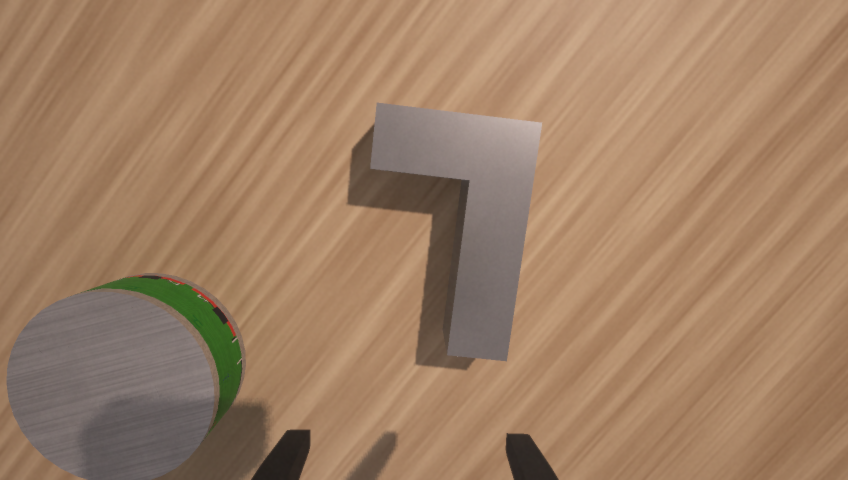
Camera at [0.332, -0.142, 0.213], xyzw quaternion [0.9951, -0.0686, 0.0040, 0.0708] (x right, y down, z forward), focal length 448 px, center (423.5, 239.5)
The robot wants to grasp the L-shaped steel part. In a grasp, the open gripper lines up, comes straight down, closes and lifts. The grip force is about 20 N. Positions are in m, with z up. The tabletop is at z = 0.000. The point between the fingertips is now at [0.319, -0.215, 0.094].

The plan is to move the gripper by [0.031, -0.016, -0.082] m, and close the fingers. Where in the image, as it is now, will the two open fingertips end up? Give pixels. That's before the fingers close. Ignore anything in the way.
[422, 360] and [540, 363]

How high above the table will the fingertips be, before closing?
0.012 m

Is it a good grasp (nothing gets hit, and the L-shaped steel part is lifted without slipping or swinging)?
No
